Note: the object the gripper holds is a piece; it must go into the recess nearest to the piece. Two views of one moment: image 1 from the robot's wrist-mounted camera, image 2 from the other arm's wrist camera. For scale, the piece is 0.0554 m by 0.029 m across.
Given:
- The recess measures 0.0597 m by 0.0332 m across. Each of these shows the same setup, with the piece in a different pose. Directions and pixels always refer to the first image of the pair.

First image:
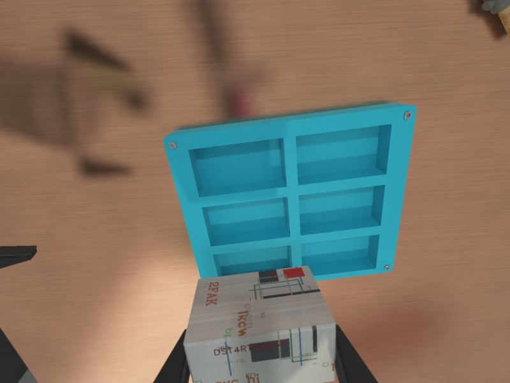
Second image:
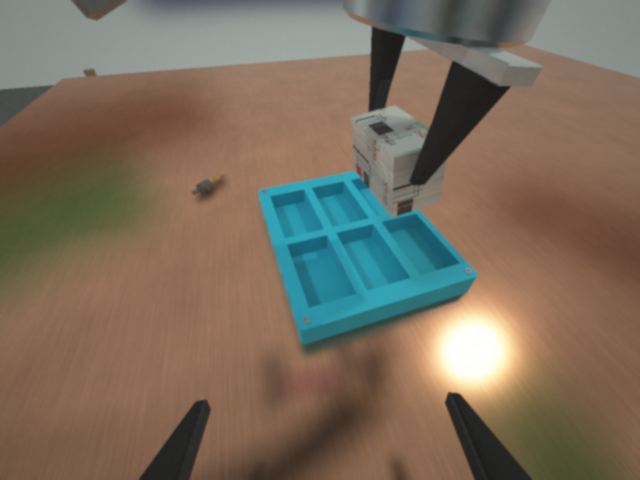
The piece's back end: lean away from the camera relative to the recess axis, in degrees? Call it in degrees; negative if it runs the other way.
-7
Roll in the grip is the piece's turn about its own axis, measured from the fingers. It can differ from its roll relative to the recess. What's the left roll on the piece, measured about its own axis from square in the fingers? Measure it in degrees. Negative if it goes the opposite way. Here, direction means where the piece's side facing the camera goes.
3
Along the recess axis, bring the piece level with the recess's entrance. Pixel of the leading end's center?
[252, 233]
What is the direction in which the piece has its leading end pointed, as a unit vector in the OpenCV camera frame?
[-0.07, -0.29, 0.95]

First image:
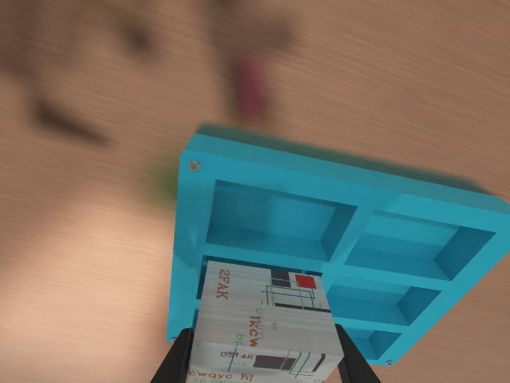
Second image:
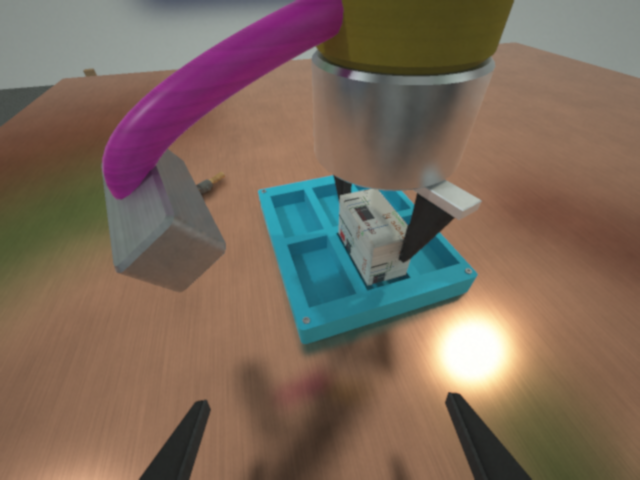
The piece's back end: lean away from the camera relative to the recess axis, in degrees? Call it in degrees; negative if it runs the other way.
0
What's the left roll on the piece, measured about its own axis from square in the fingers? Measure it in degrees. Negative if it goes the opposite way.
-15
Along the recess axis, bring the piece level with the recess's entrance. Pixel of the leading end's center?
[258, 286]
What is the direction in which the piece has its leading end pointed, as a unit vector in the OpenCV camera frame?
[-0.02, -0.51, 0.86]
